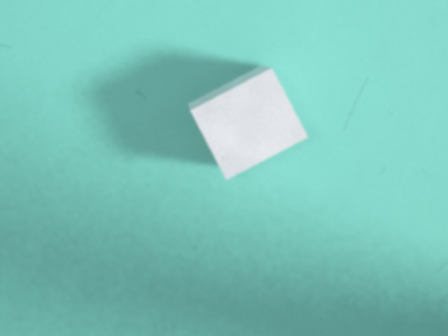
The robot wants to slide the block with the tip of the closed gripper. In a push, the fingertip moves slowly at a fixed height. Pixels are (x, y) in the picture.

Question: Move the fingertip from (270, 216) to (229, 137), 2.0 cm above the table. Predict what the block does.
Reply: It slides, and turns clockwise by about 25° (seen from above).
